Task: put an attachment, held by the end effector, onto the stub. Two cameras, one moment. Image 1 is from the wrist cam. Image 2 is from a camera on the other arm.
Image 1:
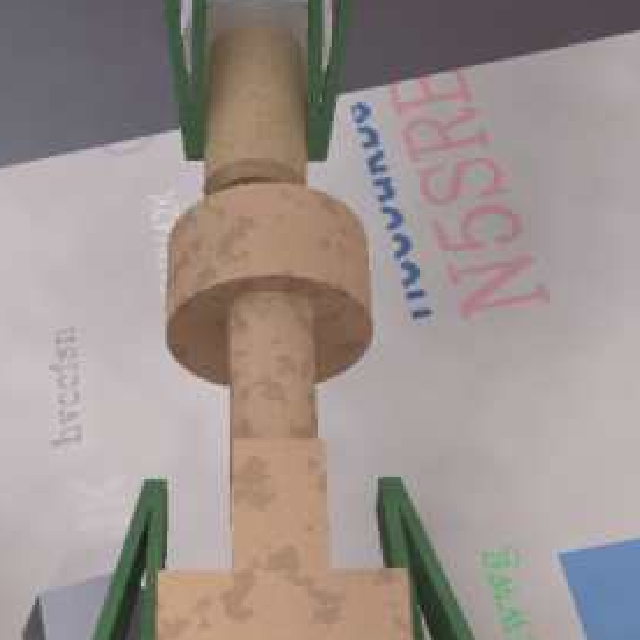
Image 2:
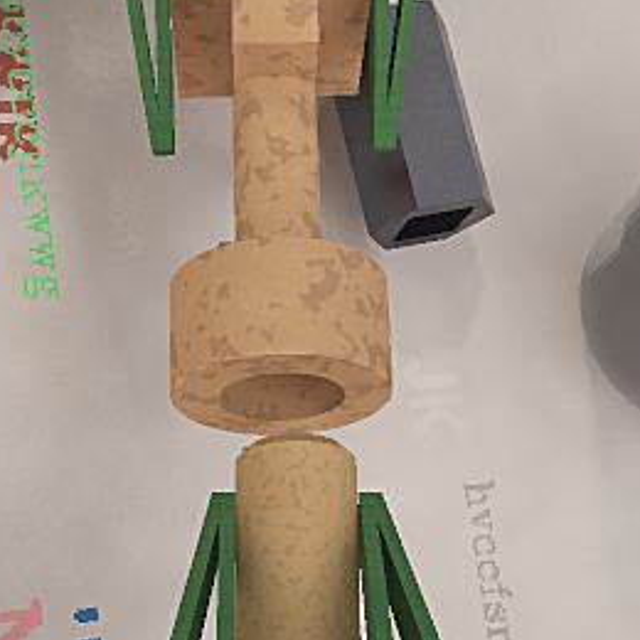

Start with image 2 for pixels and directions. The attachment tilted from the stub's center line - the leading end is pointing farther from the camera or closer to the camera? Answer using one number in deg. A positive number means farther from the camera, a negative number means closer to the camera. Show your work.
Leading end at [281, 398]
50 mm back along its center line: [269, 19]
If it were straight, that would be at [278, 27]
The difference has a component of 8.5 px closer to the camera
At about 5.5 px/mm, that's 8.5 / 5.5 = 1.5 mm
Its back end leans asin(1.5 / 50) = 2° that way, so its leading end points farther from the camera
Answer: 2
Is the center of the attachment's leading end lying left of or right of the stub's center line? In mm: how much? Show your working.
Leading end at [281, 398], stub at [295, 450]
Gap along the axis ≈ 6.5 mm
Pushed straight on, it lands at [282, 452]
Its miss has a component of 13.5 px left
Scale that way ≈ 9.08 px/mm
Offset = 13.5 / 9.08 = 1.5 mm
Answer: 1.5 mm left
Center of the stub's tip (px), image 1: [255, 202]
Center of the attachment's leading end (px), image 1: [266, 247]
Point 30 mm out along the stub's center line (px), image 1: [254, 412]
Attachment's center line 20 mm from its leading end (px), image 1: [270, 385]
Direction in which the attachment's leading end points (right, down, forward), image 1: [-0.01, -0.90, 0.43]
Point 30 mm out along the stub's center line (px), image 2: [292, 211]
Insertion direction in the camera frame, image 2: [0.00, 0.95, -0.31]
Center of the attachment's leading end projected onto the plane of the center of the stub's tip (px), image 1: [266, 205]
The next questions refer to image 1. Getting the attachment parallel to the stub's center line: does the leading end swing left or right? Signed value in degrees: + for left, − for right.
-1
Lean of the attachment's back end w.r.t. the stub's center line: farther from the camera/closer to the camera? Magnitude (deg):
2° closer
